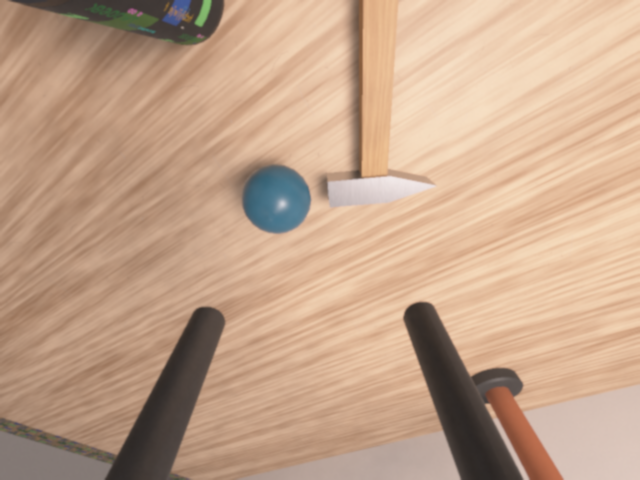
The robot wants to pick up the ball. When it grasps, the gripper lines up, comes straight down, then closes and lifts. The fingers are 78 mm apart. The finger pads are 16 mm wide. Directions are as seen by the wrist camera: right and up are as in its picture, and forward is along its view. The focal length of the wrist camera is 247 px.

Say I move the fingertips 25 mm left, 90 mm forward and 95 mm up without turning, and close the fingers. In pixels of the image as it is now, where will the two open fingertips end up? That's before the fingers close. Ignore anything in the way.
(237, 164) and (334, 161)

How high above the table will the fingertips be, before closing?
34 mm

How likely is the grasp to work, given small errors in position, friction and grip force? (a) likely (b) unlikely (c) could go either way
b

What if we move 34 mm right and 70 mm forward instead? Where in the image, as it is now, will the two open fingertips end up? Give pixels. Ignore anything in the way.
(309, 287) and (417, 284)

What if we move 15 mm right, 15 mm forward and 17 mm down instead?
(267, 343) and (423, 339)

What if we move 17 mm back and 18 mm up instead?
(207, 283) and (418, 278)

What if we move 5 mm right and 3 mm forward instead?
(238, 315) and (412, 311)
